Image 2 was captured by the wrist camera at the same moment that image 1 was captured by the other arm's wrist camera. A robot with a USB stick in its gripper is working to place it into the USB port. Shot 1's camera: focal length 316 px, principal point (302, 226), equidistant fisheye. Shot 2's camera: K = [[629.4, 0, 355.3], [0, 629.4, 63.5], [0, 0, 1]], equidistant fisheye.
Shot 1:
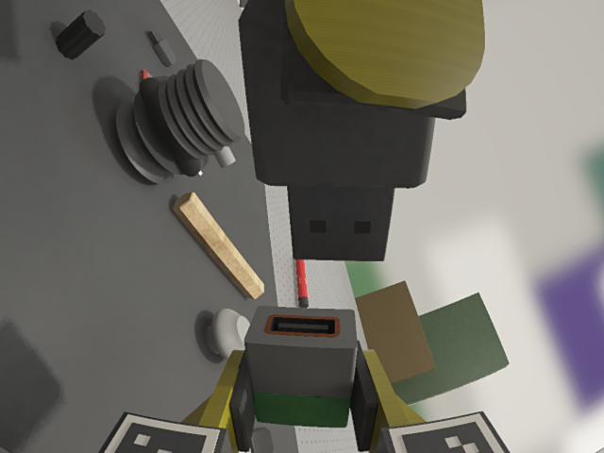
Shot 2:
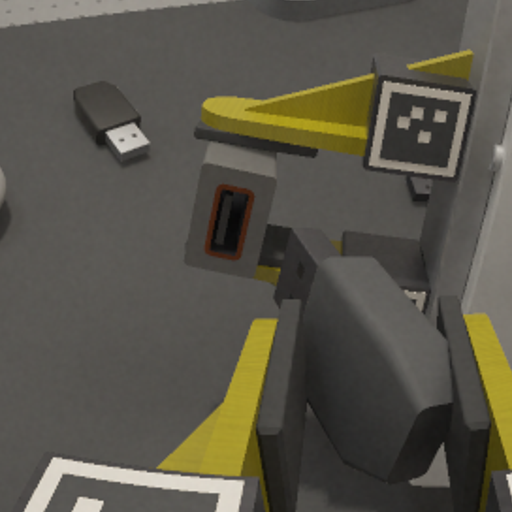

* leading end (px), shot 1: (338, 250)
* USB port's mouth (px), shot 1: (302, 325)
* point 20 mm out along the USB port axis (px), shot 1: (301, 225)
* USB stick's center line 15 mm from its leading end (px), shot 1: (341, 145)
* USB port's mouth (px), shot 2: (228, 223)
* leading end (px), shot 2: (296, 263)
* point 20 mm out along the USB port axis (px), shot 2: (220, 287)
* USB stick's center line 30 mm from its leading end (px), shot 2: (399, 413)
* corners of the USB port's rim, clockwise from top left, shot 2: (221, 188), (249, 194), (235, 256), (208, 250)
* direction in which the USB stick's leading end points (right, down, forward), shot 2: [-0.43, -0.29, 0.86]
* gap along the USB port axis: 20 mm
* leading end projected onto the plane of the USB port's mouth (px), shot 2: (291, 204)
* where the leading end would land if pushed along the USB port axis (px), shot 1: (333, 360)
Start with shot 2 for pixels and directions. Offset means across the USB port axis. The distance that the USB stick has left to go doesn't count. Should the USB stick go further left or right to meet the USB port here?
left
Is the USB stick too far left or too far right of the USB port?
right
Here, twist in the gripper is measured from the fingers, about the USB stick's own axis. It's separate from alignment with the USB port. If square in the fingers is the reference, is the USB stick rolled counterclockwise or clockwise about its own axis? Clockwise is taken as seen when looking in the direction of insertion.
clockwise
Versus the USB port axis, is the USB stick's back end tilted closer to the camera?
no
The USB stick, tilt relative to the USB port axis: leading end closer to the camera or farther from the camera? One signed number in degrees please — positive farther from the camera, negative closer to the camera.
-3.5
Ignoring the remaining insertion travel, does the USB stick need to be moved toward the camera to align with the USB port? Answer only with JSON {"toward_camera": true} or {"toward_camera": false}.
{"toward_camera": false}
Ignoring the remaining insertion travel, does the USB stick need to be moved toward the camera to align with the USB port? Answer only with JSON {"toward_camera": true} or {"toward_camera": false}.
{"toward_camera": false}
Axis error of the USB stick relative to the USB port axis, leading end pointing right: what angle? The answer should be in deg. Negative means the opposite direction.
-18.8
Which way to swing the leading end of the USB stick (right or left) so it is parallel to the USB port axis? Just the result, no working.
right
